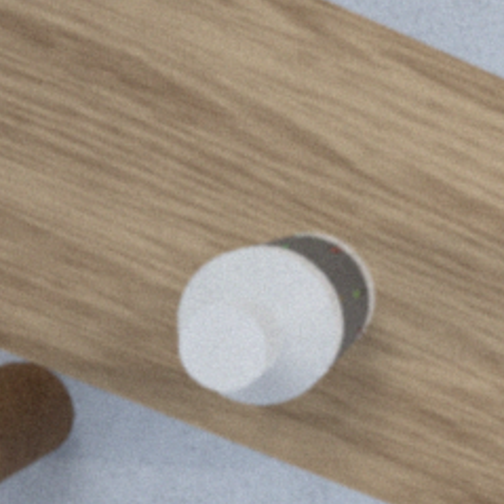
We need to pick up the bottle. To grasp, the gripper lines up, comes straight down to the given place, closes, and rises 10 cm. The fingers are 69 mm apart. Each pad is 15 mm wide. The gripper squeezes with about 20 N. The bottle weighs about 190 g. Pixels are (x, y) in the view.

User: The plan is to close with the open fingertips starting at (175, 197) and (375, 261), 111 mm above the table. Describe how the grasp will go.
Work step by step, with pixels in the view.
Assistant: Way in: clear.
Between the pads: nothing. They close 17 mm to the side of it.
Answer: The fingers miss it, and close on air.
